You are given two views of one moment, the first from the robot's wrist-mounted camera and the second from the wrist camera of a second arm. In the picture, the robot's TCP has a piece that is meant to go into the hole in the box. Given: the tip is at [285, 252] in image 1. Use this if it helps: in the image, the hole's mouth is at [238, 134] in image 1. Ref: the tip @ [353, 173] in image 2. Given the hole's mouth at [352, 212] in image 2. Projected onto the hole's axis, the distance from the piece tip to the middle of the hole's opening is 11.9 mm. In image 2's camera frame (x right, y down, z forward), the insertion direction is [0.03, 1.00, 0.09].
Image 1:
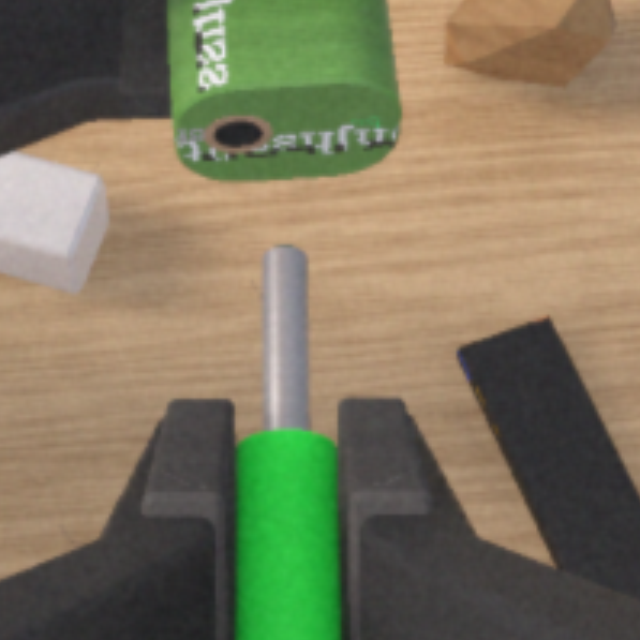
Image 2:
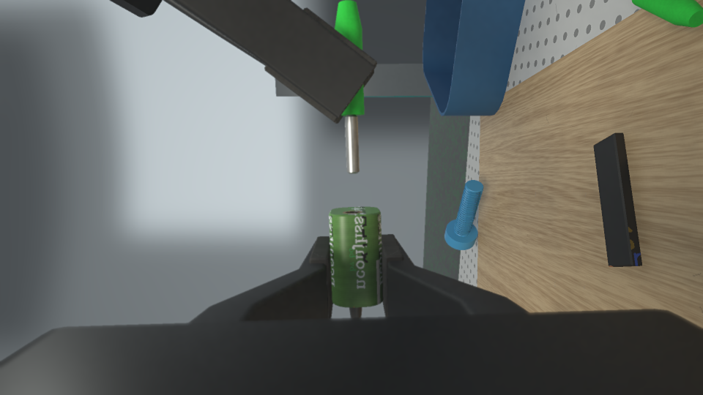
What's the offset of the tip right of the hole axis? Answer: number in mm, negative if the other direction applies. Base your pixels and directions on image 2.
0.6

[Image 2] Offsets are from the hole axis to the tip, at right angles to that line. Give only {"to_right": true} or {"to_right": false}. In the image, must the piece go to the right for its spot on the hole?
{"to_right": false}

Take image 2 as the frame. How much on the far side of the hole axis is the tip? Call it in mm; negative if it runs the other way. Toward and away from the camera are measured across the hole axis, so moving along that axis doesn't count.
3.3

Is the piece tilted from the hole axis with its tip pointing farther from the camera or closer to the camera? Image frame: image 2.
Farther

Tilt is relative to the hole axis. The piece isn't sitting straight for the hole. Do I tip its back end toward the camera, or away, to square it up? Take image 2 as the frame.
Away
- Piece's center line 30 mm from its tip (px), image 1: [288, 594]
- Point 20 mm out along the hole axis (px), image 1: [252, 337]
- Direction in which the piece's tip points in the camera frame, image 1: [0.00, -0.87, 0.49]
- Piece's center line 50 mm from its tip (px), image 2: [347, 3]
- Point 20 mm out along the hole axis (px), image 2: [350, 147]
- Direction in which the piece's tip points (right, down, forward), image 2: [0.03, 0.99, 0.16]
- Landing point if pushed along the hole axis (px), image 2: [354, 210]
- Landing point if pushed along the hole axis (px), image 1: [275, 135]

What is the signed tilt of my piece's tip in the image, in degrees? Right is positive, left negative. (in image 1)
4°

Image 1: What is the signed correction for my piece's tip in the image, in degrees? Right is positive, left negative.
-4°
